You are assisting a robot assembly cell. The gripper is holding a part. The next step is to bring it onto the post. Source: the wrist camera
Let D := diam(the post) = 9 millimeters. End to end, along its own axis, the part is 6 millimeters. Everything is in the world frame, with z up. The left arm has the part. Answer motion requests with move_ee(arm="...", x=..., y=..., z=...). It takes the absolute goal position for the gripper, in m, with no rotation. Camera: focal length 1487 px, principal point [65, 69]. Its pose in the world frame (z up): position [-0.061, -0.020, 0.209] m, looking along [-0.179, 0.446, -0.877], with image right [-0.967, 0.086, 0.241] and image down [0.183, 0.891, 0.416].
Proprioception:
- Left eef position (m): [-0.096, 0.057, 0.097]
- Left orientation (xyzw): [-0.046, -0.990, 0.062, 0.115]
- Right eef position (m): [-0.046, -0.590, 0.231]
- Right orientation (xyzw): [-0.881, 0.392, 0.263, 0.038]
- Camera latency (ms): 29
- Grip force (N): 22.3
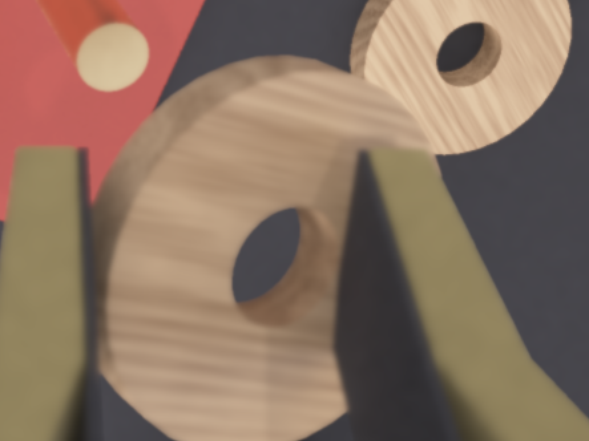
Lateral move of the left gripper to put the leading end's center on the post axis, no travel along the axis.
move_ee(arm="left", x=-0.094, y=0.056, z=0.097)

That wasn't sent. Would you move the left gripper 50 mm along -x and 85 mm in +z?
move_ee(arm="left", x=-0.146, y=0.057, z=0.182)
